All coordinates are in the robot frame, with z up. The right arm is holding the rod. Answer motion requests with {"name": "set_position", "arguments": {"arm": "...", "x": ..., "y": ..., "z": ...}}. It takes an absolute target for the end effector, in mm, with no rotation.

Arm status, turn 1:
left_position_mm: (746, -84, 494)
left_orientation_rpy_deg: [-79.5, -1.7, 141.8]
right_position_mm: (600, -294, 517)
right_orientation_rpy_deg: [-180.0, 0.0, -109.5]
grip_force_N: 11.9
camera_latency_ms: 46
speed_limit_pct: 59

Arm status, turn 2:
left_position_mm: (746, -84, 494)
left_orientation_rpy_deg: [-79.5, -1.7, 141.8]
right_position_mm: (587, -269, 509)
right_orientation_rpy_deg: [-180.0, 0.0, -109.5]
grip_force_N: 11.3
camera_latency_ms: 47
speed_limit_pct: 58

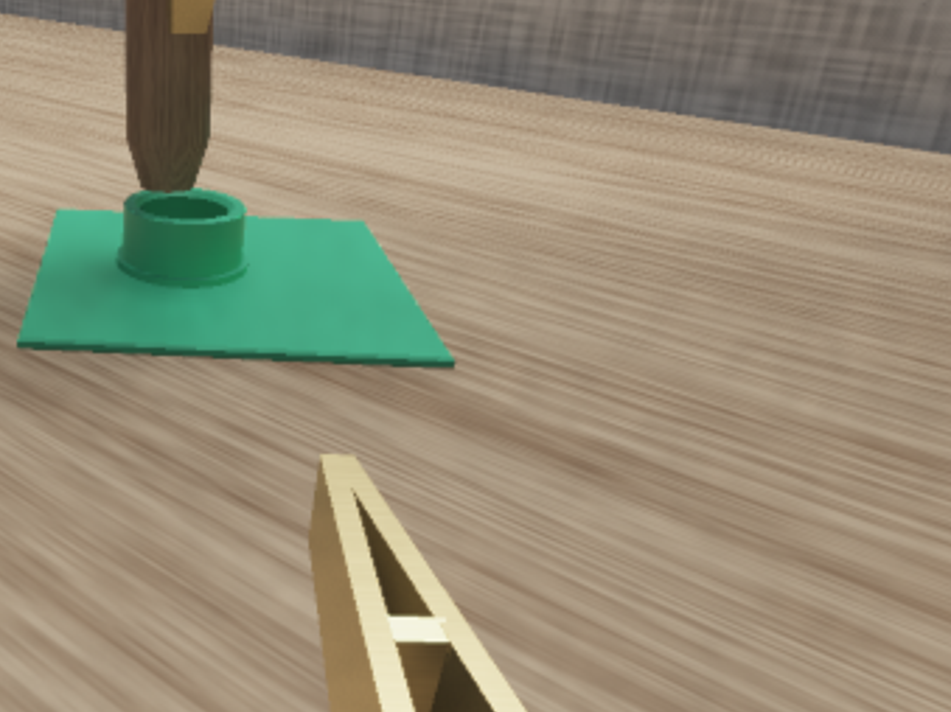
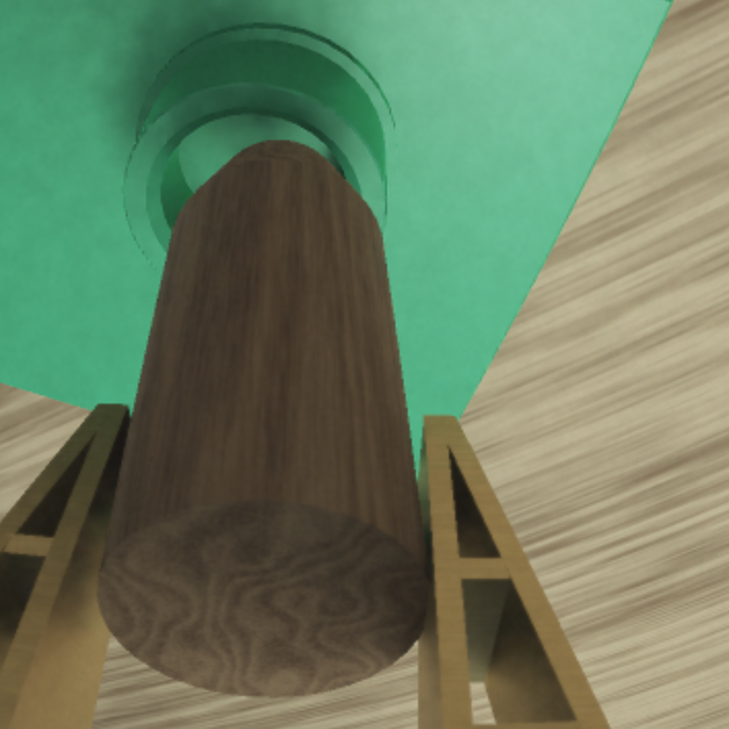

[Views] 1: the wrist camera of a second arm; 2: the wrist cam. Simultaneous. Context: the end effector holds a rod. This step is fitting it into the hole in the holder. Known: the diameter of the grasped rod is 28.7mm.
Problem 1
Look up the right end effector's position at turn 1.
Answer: (600, -294, 517)
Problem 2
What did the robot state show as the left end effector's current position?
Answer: (746, -84, 494)
